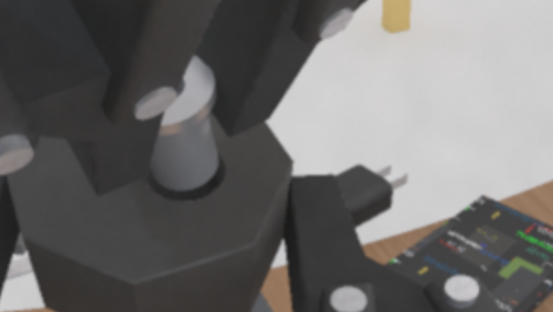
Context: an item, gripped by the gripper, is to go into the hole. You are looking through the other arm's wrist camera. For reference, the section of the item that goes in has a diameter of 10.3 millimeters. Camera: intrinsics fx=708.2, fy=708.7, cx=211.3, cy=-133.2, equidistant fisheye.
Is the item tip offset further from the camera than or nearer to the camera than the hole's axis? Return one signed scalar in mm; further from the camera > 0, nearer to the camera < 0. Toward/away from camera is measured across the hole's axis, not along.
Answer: 0.3
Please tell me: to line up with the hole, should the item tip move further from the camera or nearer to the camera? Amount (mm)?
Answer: nearer, 0.3 mm
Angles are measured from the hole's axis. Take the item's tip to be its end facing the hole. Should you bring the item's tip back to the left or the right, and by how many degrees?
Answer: The left, 8°
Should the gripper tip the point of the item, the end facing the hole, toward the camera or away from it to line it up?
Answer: Toward the camera
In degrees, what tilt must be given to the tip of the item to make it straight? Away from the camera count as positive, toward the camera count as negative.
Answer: -5°
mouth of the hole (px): (183, 169)
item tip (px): (184, 163)
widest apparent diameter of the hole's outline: 75 px
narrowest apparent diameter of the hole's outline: 54 px
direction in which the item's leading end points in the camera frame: [0.14, 0.87, 0.48]
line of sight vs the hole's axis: 42°
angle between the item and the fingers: 22°
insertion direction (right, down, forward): [0.00, 0.91, 0.40]
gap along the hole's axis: 1.2 mm
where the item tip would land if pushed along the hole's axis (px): (184, 168)
